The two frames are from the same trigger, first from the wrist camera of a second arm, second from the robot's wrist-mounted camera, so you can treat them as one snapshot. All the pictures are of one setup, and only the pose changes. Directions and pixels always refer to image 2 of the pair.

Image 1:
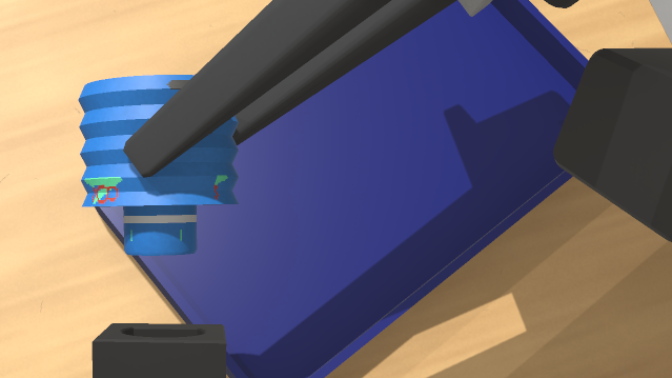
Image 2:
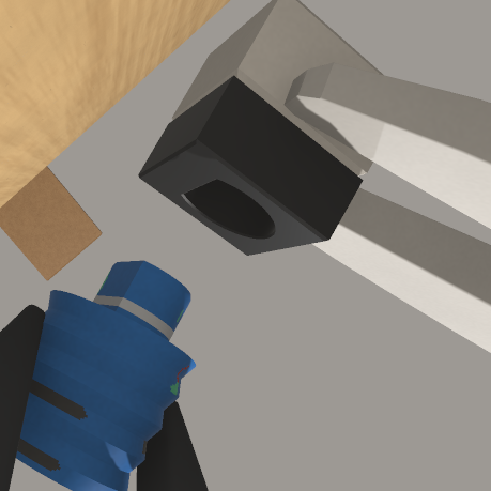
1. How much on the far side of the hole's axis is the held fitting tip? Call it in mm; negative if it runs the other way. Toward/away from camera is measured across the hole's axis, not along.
-0.4
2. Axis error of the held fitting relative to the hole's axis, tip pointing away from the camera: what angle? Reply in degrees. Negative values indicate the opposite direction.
-2
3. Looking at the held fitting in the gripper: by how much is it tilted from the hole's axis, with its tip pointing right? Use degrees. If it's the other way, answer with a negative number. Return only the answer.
-1
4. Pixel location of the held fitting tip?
(150, 274)

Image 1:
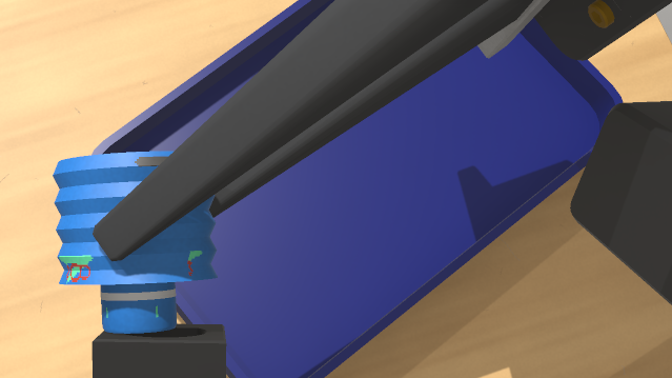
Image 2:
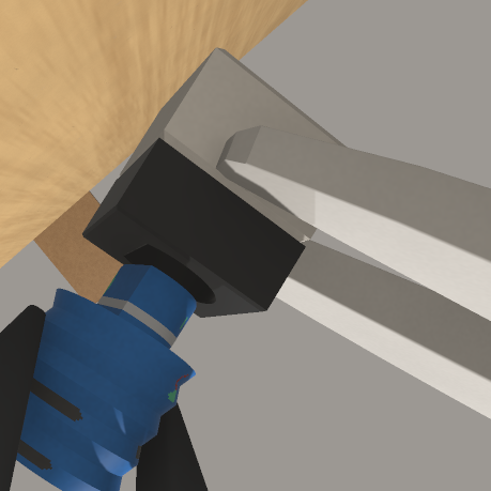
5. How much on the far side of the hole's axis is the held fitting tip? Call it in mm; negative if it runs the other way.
4.3
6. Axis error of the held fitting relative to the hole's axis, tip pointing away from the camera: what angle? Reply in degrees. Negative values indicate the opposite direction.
-3
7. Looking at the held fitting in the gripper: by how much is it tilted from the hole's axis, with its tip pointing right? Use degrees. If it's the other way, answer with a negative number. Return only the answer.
1
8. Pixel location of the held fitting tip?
(157, 279)
